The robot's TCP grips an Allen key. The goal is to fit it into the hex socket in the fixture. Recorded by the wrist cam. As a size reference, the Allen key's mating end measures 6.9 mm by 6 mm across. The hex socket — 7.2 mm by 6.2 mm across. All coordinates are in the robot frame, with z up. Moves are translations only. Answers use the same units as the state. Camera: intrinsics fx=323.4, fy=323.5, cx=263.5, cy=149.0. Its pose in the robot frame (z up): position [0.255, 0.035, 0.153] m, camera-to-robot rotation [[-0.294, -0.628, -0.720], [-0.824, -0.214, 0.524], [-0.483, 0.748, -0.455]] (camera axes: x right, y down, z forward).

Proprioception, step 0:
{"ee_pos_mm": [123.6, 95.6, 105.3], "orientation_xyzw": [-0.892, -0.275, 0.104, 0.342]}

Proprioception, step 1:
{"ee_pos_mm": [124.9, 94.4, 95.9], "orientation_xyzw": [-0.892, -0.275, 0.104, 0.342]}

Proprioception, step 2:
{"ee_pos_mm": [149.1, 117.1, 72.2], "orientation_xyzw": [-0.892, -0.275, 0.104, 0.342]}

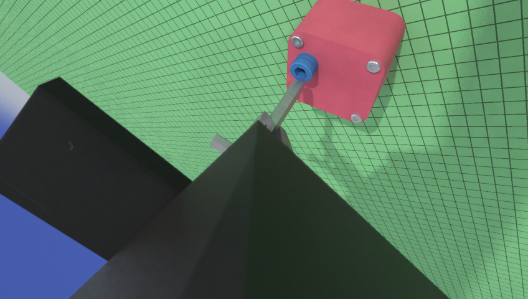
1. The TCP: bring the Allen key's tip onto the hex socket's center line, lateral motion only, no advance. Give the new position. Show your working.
Now at [149.1, 117.1, 72.2]
Move by [6.3, -1.7, 0.0]
x: 149.1 + 6.3 = 155.4
y: 117.1 - 1.7 = 115.4
z: 72.2 + 0.0 = 72.2
=> [155.4, 115.4, 72.2]
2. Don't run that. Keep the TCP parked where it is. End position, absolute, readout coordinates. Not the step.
[149.1, 117.1, 72.2]
